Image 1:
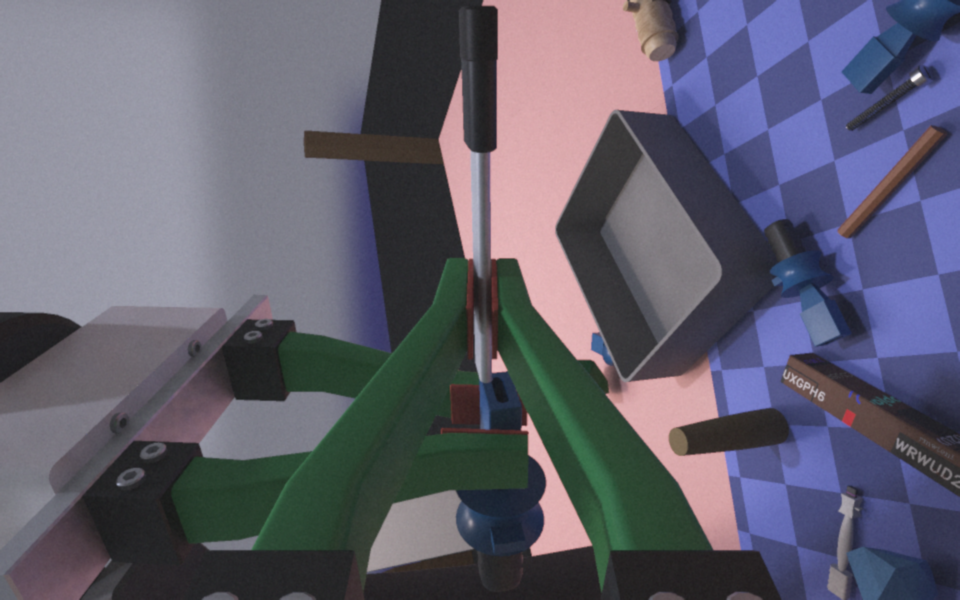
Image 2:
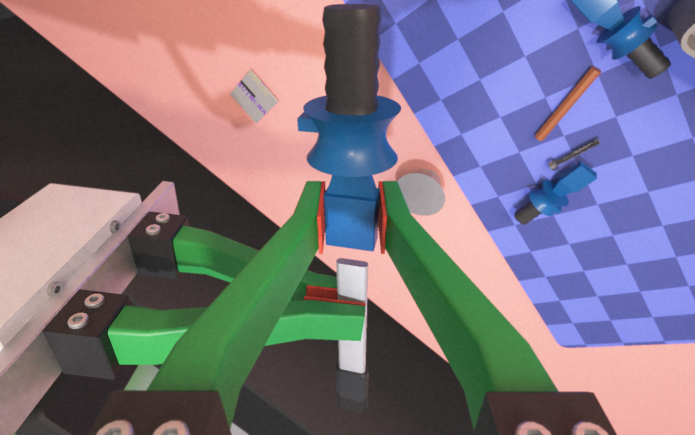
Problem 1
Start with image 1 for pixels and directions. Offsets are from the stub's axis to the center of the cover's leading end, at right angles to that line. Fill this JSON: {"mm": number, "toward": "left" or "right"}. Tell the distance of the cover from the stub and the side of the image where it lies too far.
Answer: {"mm": 4.1, "toward": "right"}

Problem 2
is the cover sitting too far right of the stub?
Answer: yes

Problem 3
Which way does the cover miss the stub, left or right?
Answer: right
